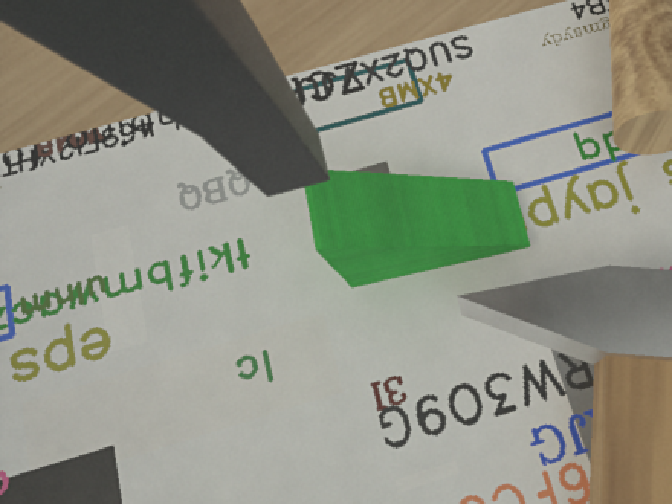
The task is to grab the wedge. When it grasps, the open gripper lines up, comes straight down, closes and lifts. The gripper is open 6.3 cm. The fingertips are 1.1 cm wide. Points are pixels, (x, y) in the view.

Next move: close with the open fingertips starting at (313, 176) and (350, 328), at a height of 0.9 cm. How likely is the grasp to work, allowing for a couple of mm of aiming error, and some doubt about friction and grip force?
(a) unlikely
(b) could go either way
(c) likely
b
